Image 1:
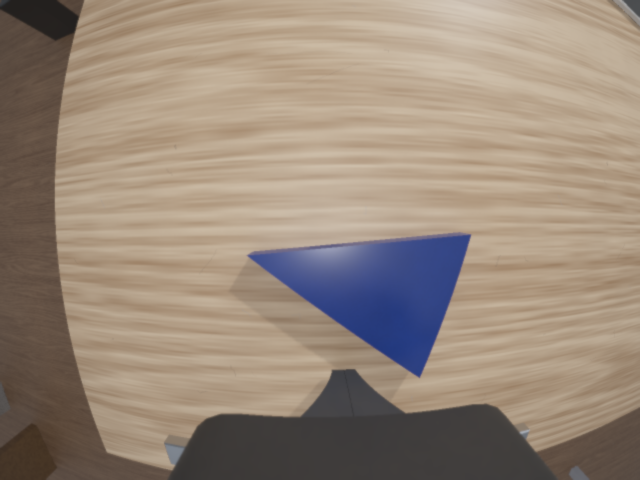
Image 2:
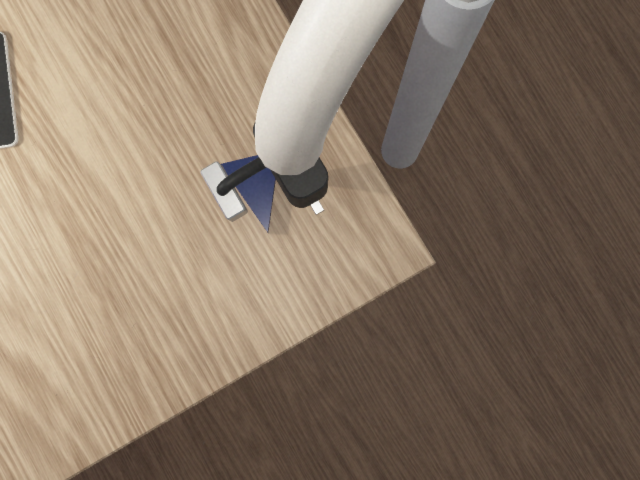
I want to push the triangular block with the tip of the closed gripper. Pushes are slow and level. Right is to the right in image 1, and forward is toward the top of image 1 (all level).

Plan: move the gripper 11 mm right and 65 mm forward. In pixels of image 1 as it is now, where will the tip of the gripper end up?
(367, 250)

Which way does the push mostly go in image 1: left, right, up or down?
up

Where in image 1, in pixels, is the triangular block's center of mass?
(382, 290)

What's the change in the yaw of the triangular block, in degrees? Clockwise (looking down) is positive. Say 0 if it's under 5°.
26

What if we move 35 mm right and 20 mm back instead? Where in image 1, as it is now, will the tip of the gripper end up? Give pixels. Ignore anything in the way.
(404, 400)
